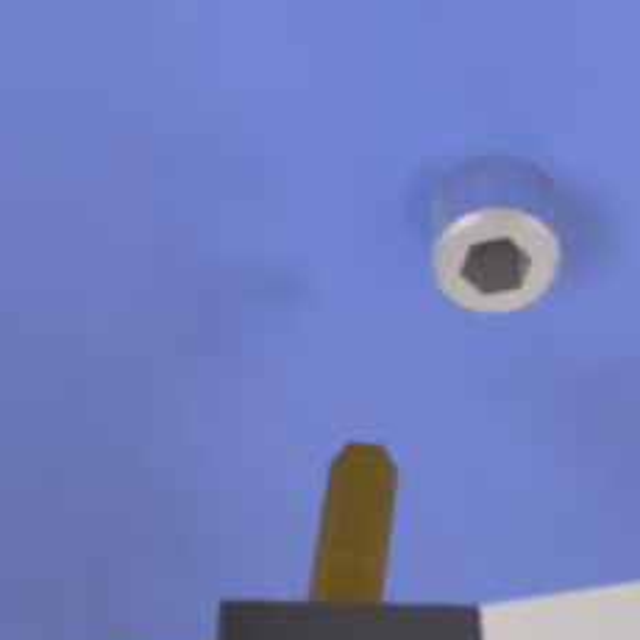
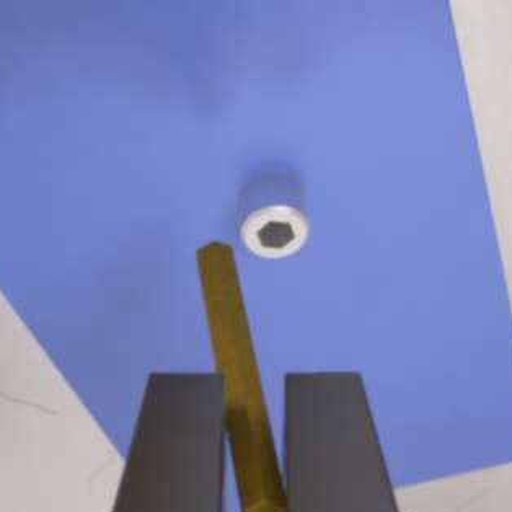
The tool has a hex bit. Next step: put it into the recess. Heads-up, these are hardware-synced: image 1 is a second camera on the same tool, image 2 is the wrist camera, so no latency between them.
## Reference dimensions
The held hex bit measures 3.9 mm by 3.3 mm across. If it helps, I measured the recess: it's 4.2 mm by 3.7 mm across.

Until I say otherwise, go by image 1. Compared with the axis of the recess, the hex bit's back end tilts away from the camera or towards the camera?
towards
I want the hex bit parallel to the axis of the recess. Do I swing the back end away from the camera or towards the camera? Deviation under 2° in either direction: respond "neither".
away
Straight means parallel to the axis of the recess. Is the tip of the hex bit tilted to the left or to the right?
The tip is tilted to the right.
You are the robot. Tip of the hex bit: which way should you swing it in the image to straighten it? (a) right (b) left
b
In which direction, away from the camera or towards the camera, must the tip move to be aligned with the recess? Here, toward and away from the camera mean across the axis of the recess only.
towards
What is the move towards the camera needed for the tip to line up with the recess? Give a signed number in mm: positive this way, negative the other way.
6.2
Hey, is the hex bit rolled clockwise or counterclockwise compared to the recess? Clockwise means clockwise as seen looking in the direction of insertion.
clockwise
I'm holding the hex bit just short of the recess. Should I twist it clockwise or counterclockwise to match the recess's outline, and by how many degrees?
Counterclockwise, 17.7 degrees.
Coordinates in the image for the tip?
(364, 464)
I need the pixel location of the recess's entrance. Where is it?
(495, 266)
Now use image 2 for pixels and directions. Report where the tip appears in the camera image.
(214, 254)
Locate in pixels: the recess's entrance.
(275, 235)
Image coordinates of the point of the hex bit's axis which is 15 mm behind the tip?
(236, 368)
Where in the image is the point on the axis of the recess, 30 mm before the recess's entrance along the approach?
(303, 470)
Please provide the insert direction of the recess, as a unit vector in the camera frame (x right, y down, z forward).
[-0.04, -0.77, 0.64]
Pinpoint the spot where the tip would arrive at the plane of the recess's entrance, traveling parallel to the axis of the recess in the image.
(209, 187)
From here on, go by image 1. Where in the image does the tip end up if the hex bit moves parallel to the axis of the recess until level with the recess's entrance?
(369, 352)
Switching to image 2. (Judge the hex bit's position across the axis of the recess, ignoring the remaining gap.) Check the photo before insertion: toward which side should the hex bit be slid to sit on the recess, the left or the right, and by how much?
The right, 6.2 mm
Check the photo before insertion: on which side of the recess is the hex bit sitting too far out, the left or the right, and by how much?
The left, 6.2 mm
